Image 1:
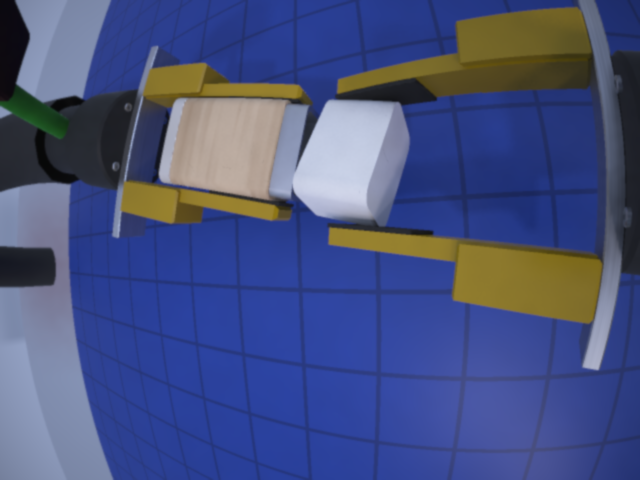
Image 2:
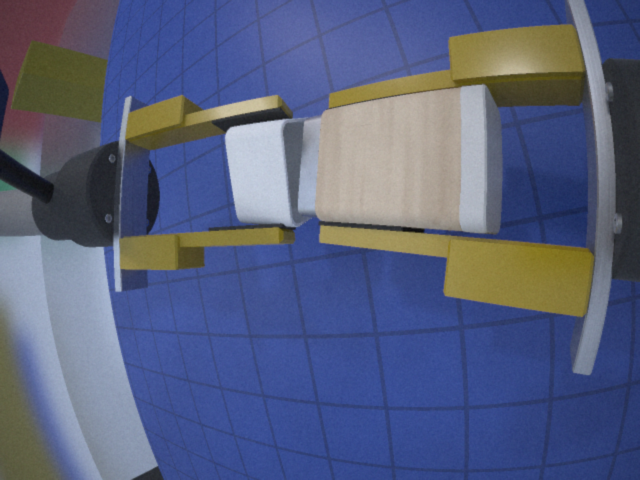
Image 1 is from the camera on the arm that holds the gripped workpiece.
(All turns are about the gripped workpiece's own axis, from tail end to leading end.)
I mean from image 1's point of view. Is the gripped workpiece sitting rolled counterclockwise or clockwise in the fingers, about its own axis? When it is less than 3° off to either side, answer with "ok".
clockwise
